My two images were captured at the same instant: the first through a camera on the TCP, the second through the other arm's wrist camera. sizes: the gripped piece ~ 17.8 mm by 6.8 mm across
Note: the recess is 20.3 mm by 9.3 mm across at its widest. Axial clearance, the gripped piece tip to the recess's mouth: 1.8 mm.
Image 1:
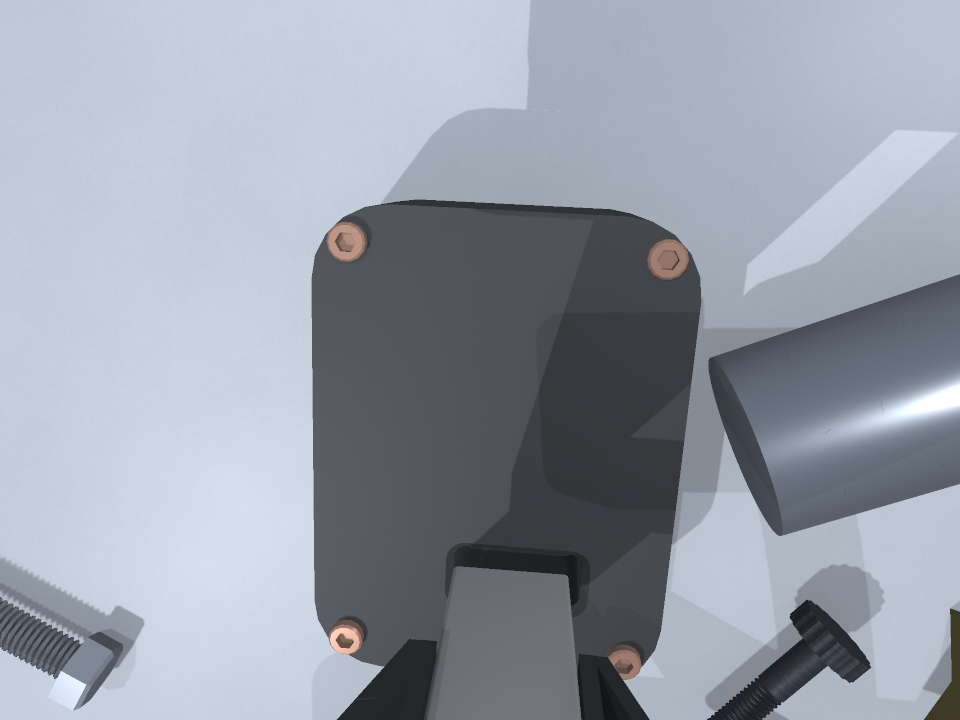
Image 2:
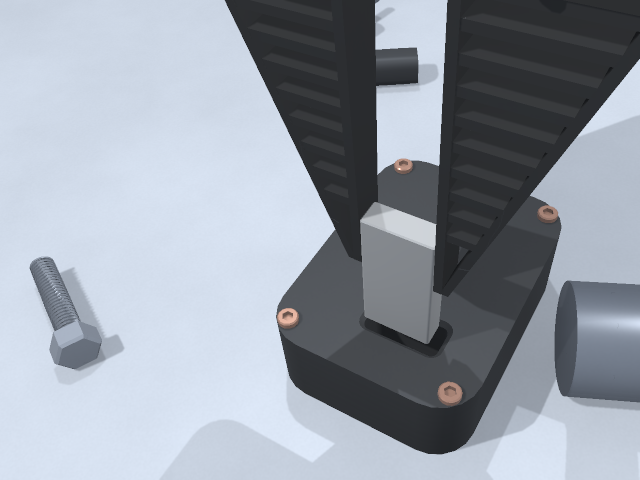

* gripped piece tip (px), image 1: [509, 588]
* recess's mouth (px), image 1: [516, 580]
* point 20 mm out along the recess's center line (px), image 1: [512, 664]
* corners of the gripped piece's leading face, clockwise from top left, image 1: [453, 564], [568, 573], [565, 612], [452, 603]
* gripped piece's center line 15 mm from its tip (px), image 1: [506, 650]
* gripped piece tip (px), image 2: [401, 321]
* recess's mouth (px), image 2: [405, 325]
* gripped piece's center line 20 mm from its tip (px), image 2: [402, 270]
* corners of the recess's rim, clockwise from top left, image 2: [378, 297], [450, 328], [434, 356], [361, 323]
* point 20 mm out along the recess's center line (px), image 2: [406, 275]
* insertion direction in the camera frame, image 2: [0.08, 0.66, 0.75]
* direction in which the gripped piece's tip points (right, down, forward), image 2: [0.07, 0.65, 0.75]
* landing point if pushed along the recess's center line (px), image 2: [401, 325]
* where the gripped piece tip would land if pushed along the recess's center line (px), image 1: [510, 582]

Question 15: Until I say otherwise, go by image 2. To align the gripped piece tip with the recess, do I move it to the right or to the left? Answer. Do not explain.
right

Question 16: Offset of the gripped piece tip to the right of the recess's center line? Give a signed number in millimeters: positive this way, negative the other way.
-1.1

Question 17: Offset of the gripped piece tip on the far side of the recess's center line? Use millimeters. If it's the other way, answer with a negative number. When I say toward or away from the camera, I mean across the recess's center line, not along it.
0.1
